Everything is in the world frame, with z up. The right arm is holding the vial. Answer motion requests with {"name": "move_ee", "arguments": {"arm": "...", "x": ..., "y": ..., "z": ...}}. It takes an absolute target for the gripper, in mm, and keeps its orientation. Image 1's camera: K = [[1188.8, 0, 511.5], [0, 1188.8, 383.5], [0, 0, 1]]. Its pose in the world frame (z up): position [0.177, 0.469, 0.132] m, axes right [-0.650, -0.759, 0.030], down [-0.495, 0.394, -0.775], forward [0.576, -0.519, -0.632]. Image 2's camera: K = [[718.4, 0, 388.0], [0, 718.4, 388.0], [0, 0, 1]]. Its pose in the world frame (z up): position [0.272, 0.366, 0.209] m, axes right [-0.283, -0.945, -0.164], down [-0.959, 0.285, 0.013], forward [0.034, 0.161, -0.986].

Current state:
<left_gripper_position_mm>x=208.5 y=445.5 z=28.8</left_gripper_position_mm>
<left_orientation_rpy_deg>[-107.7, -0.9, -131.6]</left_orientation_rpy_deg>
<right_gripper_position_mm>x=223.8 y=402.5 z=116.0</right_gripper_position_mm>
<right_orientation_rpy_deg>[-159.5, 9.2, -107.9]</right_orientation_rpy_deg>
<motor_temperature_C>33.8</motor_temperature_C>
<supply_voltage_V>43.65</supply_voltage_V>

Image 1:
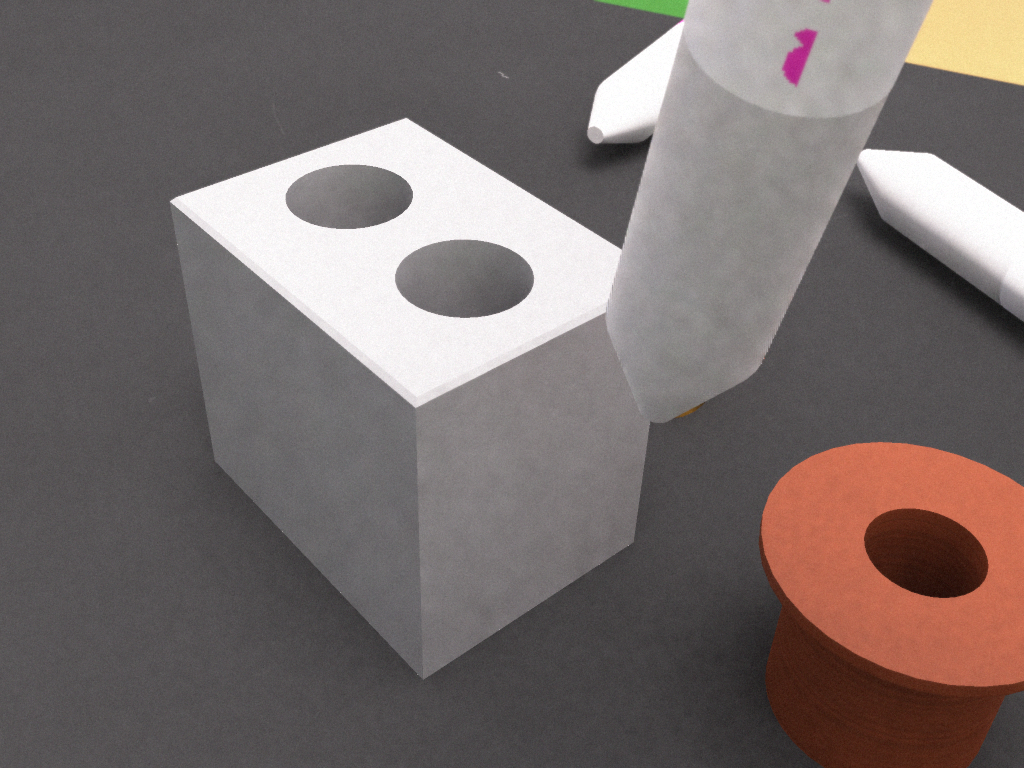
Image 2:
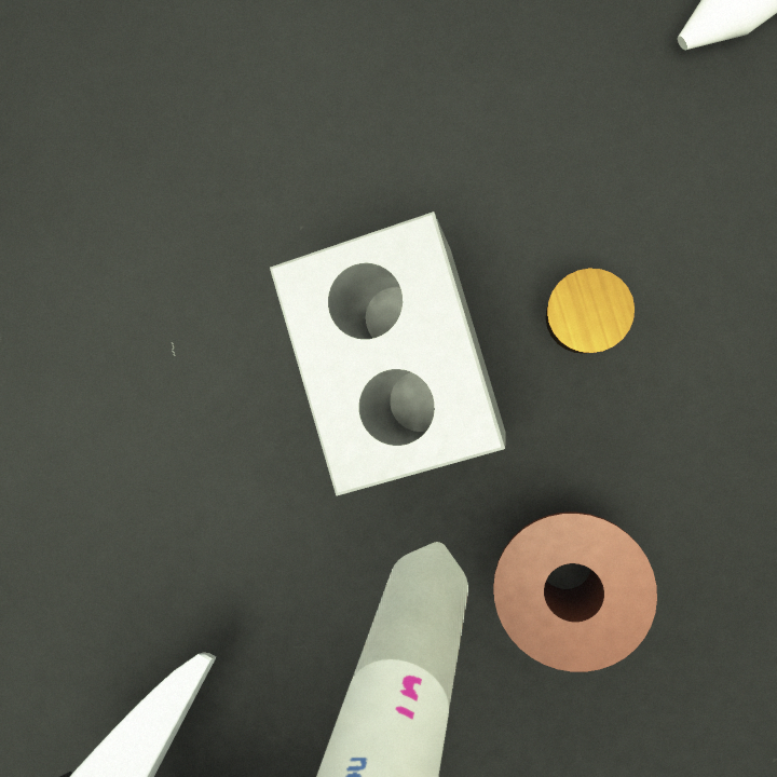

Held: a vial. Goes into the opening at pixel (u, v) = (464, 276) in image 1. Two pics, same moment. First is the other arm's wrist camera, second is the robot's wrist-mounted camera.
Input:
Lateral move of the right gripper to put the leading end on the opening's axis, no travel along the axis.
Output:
{"name": "move_ee", "arguments": {"arm": "right", "x": 257.0, "y": 402.5, "z": 116.0}}
